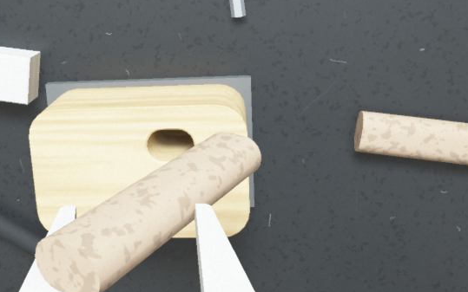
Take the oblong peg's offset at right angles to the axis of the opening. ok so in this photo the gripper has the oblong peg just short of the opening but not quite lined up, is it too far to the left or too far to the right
too far to the right
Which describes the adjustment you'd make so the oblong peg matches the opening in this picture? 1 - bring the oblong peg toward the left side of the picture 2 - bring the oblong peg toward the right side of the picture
1
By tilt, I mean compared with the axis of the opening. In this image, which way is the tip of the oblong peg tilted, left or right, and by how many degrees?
Right, 27 degrees
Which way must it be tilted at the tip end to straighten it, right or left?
left
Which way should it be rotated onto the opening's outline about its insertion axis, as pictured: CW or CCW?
CCW
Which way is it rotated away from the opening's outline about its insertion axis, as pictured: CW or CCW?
CW
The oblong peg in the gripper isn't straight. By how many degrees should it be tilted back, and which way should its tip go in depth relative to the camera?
8°, tip away from the camera
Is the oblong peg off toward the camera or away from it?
toward
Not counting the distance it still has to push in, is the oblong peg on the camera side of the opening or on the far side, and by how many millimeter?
On the camera side, 18.3 mm.
